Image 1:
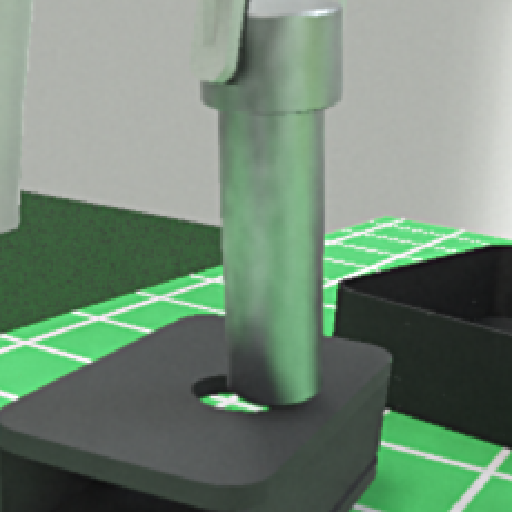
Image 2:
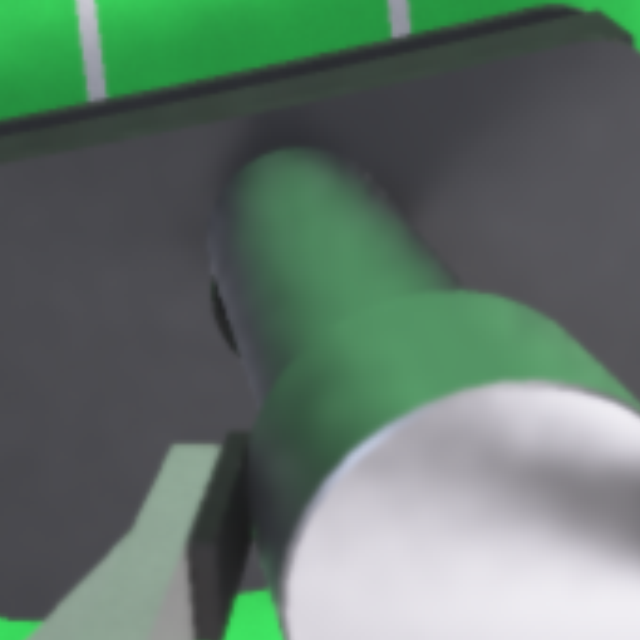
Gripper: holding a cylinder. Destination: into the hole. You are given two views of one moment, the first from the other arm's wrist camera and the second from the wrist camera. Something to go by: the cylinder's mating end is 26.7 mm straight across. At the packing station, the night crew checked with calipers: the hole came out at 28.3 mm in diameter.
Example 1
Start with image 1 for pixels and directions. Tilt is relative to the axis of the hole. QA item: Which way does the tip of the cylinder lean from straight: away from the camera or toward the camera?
The tip leans 9° away from the camera.

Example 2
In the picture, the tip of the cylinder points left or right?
right

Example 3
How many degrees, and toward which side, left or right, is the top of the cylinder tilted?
6 degrees, left

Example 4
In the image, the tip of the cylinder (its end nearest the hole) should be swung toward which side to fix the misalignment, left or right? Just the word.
left

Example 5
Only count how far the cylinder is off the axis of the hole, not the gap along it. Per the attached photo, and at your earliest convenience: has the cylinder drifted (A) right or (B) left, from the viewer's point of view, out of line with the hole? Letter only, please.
A

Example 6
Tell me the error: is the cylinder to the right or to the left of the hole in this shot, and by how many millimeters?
To the right, 9.6 millimeters

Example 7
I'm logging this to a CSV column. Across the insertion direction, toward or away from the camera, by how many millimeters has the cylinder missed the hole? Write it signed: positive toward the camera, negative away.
5.1

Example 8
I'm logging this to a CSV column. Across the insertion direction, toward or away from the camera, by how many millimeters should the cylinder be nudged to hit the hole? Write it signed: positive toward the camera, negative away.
-5.1
